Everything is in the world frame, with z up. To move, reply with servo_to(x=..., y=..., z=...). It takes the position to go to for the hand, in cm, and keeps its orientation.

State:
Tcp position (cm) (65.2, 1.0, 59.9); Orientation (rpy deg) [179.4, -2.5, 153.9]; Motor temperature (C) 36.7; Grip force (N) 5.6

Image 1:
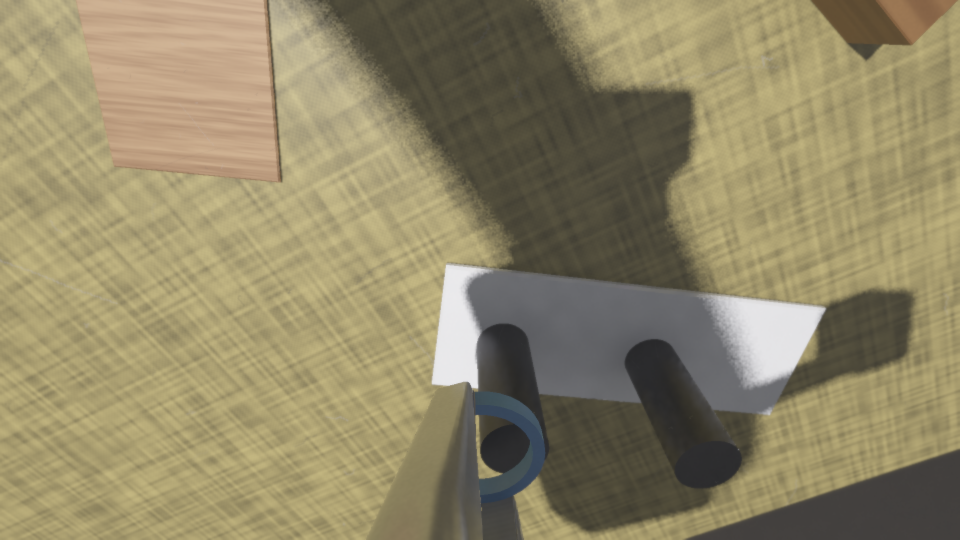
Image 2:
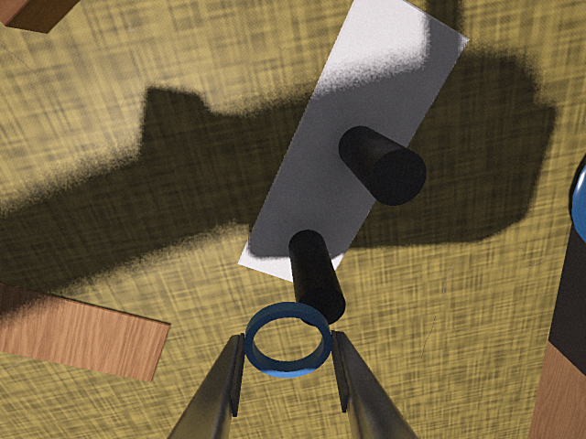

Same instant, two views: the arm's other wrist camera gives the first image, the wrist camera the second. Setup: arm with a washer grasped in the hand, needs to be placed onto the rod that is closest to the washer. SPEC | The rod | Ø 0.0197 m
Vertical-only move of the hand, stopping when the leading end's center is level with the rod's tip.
servo_to(x=65.2, y=1.0, z=59.2)
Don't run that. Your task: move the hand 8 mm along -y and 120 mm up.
servo_to(x=65.2, y=0.2, z=71.9)
